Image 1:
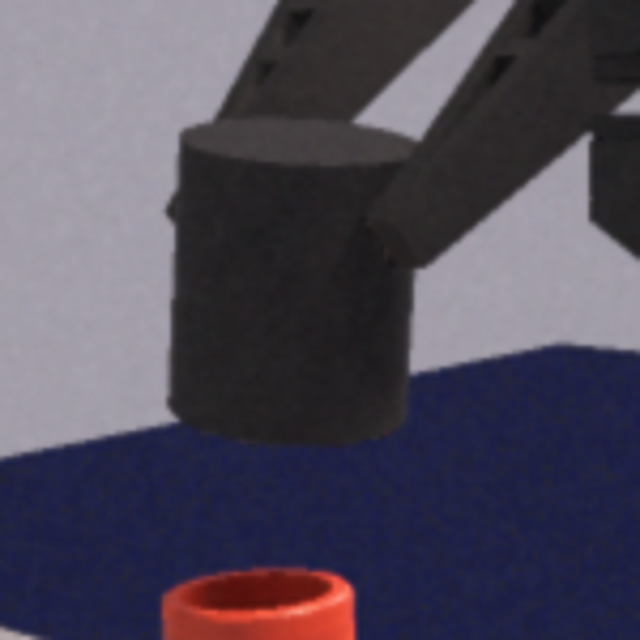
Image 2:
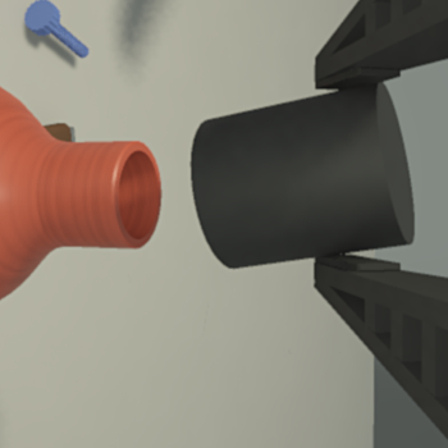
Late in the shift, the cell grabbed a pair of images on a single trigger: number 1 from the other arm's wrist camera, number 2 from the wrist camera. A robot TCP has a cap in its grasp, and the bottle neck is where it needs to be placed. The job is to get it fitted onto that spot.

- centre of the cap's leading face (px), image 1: (286, 410)
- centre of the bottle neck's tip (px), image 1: (256, 591)
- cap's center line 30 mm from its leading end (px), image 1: (299, 154)
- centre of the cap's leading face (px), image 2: (222, 193)
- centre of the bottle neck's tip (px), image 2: (139, 194)
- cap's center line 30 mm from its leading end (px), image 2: (387, 164)
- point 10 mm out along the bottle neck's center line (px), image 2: (185, 195)
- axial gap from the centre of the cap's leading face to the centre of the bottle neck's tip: 19.8 mm
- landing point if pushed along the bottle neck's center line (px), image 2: (124, 193)
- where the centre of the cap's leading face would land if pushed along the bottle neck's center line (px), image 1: (298, 580)

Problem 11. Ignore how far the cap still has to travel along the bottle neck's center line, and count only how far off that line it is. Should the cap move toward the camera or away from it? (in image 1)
toward

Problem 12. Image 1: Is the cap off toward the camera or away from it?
away

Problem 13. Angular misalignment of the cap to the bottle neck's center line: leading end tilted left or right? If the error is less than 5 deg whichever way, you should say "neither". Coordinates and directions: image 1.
left

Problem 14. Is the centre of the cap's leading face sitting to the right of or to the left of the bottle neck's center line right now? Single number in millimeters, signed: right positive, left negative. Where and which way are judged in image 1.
+5.0

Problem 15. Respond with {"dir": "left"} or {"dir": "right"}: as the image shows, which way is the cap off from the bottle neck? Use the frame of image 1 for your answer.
{"dir": "right"}

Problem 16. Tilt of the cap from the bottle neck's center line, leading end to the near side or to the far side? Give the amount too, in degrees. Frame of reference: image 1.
far side, 7 deg
